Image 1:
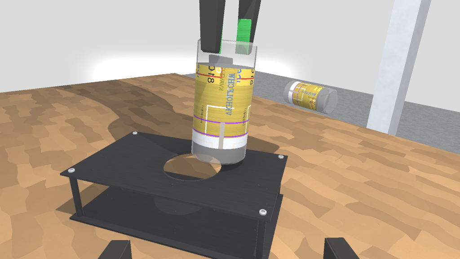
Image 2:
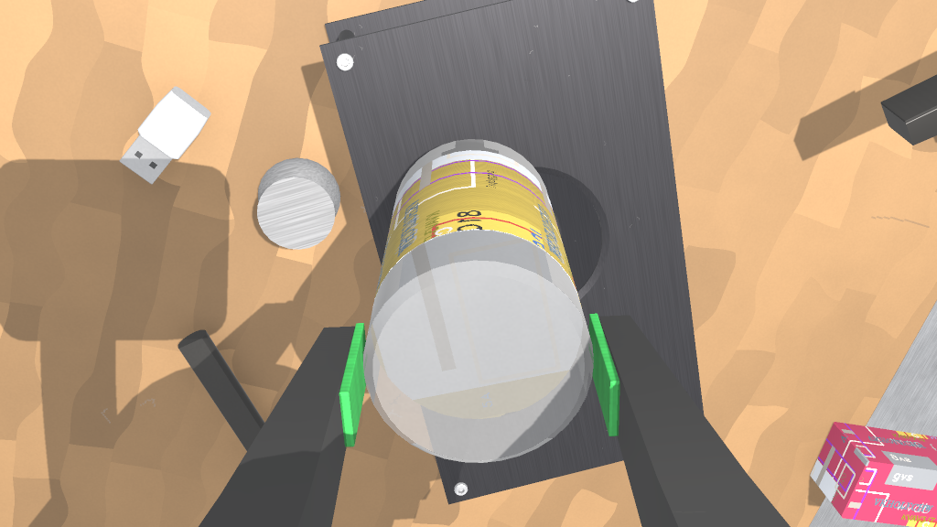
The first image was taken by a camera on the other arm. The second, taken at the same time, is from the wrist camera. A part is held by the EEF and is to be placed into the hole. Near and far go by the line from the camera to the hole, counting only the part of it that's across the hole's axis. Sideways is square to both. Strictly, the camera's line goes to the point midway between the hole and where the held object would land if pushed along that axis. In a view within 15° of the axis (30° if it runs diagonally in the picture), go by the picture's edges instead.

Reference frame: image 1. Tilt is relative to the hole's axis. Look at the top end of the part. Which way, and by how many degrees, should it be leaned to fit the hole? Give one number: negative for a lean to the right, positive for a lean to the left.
+4°

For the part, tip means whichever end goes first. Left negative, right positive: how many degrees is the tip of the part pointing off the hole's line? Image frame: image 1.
-4°

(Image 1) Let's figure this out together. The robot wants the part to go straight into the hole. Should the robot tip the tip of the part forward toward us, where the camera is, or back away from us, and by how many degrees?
Back away from us, 5 degrees.

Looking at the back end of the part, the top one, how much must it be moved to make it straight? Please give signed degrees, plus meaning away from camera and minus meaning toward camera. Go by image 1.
-5°

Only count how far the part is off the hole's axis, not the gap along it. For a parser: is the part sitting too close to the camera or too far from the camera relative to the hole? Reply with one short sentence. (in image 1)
It is too far from the camera.

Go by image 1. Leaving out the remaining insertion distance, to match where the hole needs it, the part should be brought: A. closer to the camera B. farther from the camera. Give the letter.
A

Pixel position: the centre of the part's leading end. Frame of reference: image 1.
(218, 154)

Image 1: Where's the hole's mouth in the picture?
(192, 164)

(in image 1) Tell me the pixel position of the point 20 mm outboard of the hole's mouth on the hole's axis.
(192, 141)

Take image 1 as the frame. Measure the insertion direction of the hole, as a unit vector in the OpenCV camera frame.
[-0.03, 0.93, 0.37]

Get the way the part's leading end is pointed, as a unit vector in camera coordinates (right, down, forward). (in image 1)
[-0.09, 0.96, 0.28]

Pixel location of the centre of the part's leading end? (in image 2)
(472, 213)

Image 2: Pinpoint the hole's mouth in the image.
(527, 247)

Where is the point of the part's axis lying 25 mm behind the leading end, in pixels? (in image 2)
(473, 245)

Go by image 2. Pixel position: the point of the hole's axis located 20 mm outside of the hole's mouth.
(540, 273)

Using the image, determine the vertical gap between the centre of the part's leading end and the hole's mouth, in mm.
4.9

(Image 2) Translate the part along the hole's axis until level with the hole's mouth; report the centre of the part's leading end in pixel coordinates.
(470, 207)

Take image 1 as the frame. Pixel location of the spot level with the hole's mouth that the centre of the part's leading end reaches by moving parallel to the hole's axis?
(218, 160)
